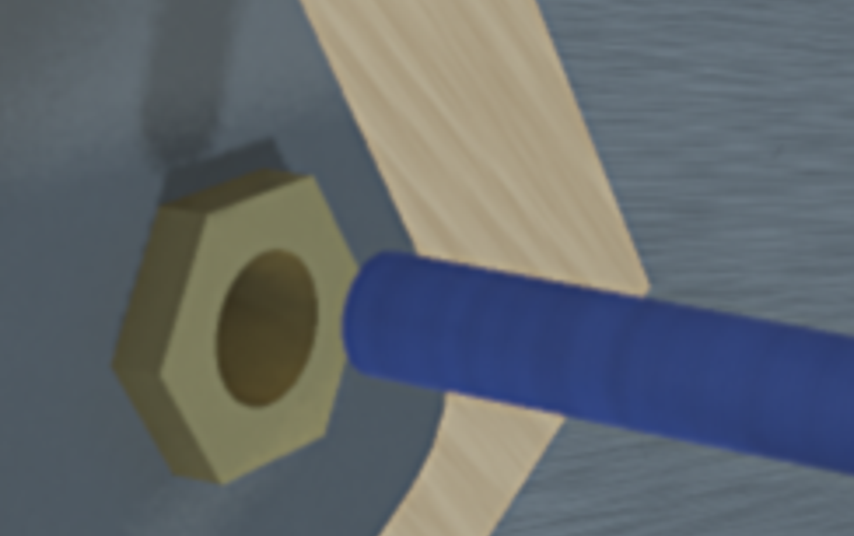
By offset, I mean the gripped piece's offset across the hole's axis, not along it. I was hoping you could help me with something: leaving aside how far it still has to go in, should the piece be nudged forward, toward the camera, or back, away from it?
back

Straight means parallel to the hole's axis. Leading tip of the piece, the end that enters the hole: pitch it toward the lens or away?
Toward the lens

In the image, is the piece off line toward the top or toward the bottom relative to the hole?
Toward the top

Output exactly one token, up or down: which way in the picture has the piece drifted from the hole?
up
